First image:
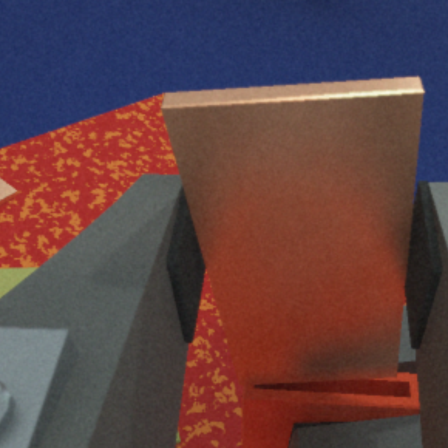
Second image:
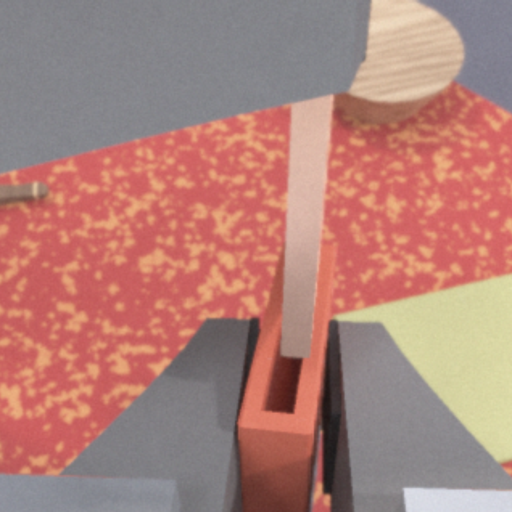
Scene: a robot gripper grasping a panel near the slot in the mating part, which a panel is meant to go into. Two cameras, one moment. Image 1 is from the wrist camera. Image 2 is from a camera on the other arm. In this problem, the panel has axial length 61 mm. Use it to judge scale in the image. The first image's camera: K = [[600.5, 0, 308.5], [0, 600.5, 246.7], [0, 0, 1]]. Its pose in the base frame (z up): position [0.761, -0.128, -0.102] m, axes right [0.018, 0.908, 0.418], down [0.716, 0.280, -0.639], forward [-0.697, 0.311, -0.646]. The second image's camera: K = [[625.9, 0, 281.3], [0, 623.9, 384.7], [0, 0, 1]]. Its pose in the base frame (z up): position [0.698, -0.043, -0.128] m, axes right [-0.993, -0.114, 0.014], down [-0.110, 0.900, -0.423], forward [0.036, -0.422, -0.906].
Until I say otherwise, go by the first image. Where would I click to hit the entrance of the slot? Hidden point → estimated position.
(332, 385)
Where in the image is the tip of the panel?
(317, 375)
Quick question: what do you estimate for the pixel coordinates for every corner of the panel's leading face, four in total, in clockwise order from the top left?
(240, 372), (394, 364), (396, 378), (239, 385)
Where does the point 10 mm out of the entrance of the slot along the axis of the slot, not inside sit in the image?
(339, 356)
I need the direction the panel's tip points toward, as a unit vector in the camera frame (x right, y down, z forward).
[0.06, 0.67, 0.74]
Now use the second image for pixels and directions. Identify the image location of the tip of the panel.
(304, 289)
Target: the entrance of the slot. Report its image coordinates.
(295, 319)
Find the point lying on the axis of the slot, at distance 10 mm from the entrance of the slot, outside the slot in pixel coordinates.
(297, 245)
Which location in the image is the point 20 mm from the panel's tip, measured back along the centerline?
(316, 107)
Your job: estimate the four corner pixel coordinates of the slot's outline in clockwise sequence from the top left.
(295, 249), (320, 251), (294, 414), (260, 410)
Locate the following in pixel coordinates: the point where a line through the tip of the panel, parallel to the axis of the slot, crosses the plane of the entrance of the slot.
(303, 303)
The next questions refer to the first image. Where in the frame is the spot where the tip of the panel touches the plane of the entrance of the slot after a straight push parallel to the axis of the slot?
(316, 380)
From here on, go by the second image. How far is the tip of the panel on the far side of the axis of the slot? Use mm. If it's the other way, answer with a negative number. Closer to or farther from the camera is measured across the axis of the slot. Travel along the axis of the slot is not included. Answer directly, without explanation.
+3.1
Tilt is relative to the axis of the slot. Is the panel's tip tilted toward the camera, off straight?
Yes.
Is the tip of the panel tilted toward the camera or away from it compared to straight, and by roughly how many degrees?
Toward the camera, 8°
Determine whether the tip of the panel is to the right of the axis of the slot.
Yes
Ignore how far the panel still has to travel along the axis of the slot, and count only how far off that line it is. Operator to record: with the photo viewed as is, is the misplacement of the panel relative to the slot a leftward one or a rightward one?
Rightward
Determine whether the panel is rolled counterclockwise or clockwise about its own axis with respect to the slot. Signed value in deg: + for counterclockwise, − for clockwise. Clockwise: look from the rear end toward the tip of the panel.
+2
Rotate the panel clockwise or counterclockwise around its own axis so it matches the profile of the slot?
Clockwise
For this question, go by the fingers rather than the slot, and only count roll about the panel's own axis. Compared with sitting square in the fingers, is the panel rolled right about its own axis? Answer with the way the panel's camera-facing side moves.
Yes
